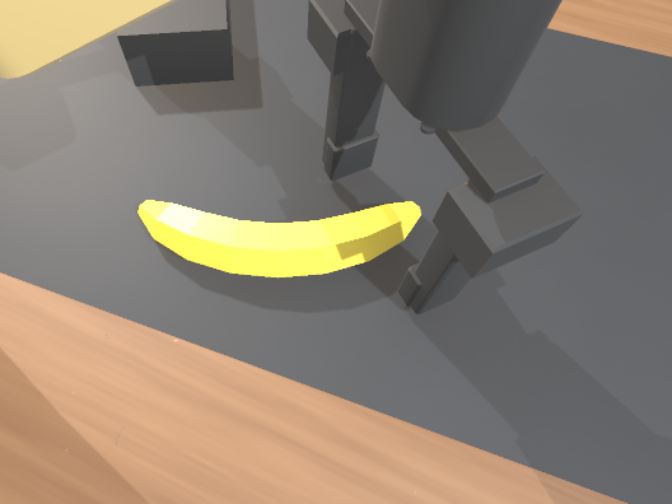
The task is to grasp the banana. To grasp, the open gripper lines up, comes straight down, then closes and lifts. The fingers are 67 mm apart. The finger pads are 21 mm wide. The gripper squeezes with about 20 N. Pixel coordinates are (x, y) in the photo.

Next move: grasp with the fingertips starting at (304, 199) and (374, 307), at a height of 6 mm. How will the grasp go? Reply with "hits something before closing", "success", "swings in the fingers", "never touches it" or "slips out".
success
